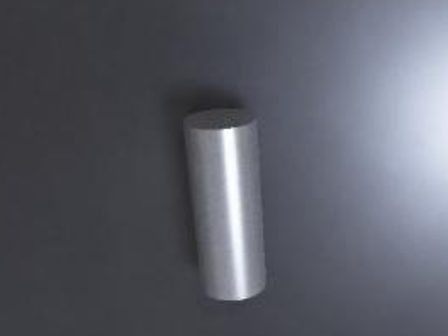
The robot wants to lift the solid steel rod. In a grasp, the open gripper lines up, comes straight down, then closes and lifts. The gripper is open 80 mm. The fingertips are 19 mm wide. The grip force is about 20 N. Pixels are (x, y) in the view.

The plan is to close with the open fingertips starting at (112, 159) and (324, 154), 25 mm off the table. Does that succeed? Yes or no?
No
